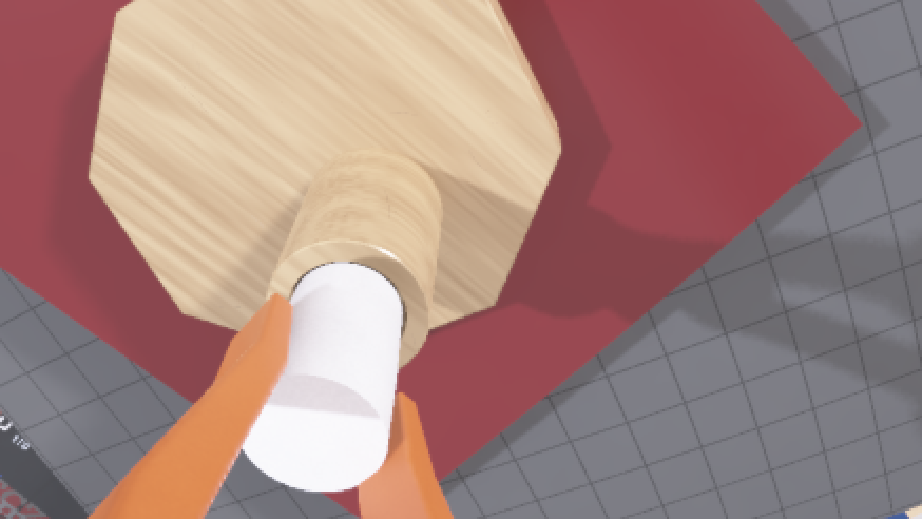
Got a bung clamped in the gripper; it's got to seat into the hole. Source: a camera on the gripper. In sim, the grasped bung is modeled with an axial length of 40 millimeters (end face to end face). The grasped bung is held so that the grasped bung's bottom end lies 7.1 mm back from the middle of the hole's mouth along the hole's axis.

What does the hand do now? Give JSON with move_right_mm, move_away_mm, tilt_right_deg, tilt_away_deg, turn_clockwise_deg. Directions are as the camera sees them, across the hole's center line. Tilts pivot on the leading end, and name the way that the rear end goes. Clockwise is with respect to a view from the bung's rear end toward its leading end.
{"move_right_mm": 0.1, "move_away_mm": 5.6, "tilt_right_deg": 1, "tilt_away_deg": -2, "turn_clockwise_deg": 0}
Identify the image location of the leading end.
(347, 310)
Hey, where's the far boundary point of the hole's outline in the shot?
(334, 361)
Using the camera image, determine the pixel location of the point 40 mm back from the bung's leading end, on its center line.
(311, 435)
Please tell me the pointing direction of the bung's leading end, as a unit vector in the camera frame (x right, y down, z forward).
[0.18, -0.61, 0.77]
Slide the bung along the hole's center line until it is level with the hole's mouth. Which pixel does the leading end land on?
(352, 293)
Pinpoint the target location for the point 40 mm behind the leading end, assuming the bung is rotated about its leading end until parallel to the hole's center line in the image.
(316, 429)
